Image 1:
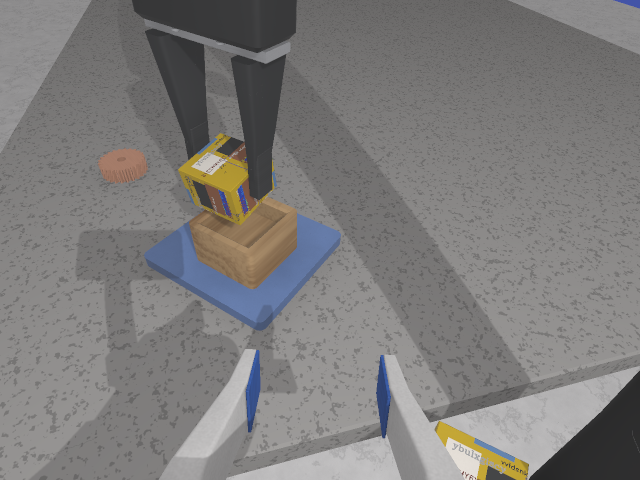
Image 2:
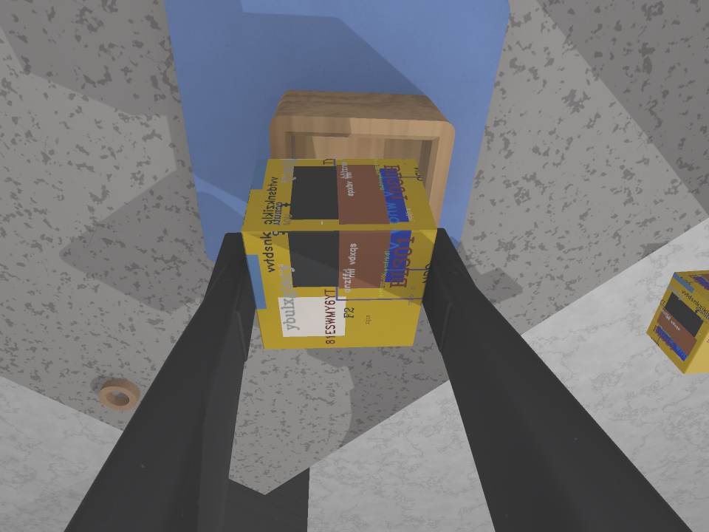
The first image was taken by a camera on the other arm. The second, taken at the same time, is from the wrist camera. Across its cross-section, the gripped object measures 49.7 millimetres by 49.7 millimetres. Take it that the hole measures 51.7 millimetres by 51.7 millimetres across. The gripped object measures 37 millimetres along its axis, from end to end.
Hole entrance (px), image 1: [244, 216]
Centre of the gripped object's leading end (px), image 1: [235, 194]
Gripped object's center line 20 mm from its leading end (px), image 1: [229, 176]
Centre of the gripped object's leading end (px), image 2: [336, 221]
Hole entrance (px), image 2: [358, 204]
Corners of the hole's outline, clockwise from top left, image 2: [290, 137], [433, 141], [415, 260], [294, 258]
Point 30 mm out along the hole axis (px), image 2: [363, 243]
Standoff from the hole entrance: 17.7 mm
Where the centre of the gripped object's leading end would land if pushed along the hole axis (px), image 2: [335, 199]
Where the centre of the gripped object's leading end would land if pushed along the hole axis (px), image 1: [237, 211]

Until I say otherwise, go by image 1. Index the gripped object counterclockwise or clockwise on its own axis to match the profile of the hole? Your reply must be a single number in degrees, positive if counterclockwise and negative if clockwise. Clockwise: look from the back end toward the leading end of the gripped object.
-2

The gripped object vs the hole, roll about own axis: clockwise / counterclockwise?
Counterclockwise

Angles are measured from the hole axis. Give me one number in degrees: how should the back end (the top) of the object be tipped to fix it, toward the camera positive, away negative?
-7°

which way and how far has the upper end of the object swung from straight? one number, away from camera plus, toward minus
-7°

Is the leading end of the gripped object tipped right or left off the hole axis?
Right

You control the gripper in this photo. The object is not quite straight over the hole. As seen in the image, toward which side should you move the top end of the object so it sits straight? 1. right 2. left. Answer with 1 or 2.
1

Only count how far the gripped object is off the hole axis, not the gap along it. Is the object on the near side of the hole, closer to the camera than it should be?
No

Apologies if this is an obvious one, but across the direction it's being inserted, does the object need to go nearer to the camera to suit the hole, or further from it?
nearer

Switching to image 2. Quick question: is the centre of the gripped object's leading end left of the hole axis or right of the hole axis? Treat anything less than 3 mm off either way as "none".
Left

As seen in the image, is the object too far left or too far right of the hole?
Too far left

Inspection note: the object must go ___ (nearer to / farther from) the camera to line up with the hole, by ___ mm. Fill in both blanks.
Farther from, 3.0 mm

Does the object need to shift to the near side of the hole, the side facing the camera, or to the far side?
far
